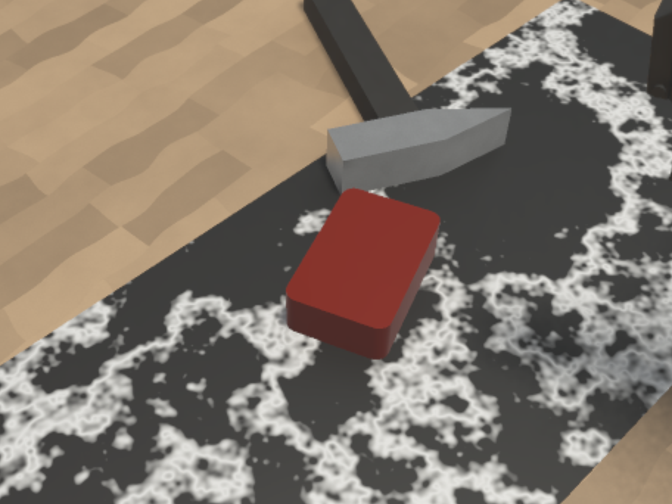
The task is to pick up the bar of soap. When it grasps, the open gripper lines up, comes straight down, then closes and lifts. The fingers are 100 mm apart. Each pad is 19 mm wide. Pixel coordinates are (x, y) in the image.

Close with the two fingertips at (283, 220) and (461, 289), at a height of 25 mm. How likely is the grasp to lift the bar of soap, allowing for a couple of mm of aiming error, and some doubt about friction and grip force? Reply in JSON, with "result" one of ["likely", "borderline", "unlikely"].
{"result": "borderline"}
